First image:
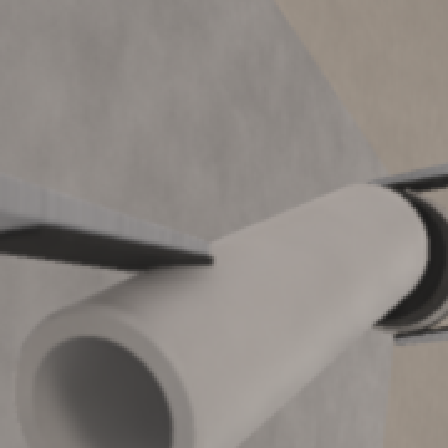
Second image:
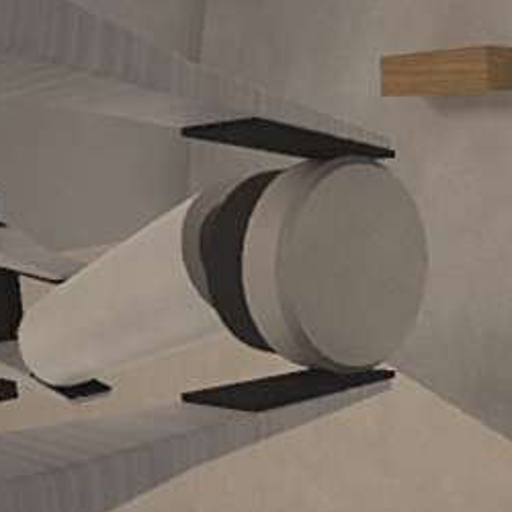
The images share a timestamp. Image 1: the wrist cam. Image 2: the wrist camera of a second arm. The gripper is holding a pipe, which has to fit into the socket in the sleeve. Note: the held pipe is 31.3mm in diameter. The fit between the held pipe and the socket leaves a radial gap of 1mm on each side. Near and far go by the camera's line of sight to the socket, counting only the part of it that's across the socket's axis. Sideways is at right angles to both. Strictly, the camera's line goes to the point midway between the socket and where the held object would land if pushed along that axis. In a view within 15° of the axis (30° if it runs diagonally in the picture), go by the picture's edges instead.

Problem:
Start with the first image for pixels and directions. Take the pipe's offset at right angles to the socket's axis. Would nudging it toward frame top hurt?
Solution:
Yes

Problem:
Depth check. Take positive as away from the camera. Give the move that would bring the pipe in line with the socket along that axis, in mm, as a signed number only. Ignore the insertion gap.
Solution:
-1.7

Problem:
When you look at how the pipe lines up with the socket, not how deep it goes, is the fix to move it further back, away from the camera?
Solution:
No

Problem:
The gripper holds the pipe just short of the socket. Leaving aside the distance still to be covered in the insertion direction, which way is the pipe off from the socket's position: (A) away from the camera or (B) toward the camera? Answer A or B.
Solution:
A

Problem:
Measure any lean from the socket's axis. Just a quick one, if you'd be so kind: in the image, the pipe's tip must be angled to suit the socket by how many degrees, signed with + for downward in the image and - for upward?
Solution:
+15.8°
